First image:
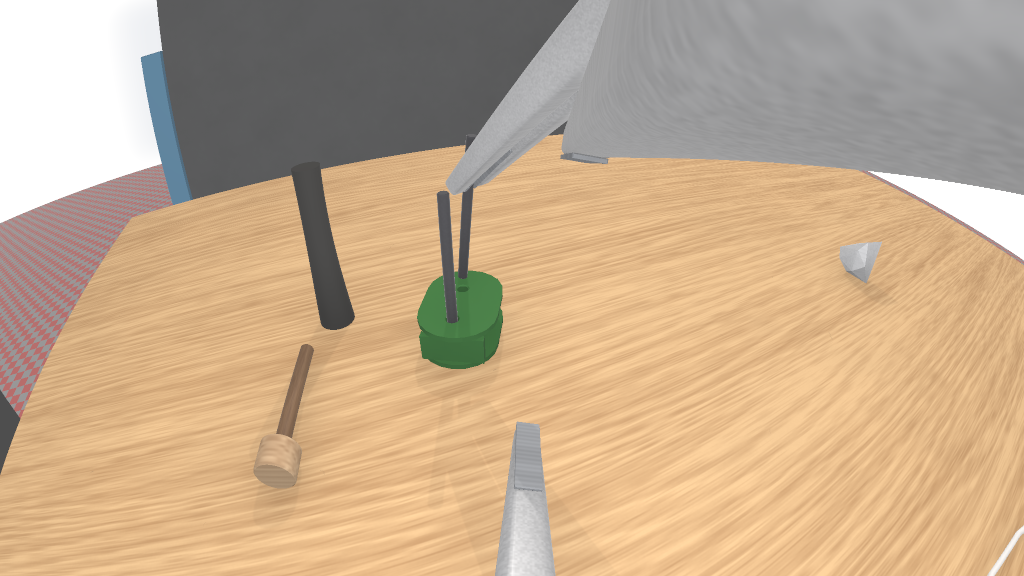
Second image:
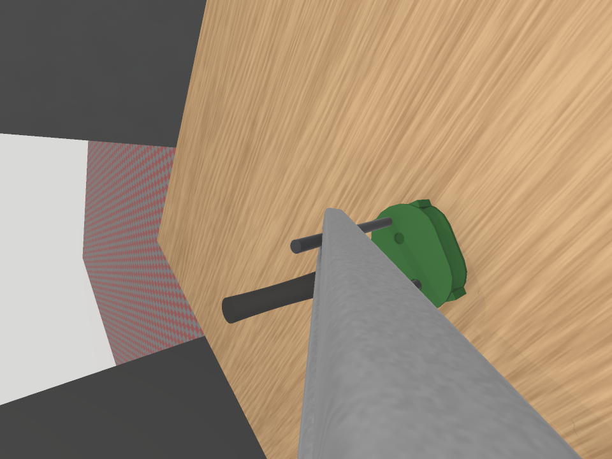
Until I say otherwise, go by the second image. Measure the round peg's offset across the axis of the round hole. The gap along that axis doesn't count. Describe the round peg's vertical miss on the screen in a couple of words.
Too far up

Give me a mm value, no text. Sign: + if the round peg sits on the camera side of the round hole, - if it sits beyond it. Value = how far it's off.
-3.0

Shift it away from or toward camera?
Toward

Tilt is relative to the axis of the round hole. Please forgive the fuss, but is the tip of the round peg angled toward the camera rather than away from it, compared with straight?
No

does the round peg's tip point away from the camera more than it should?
yes

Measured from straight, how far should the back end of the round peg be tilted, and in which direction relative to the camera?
7°, away from the camera

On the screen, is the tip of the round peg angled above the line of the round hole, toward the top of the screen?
Yes
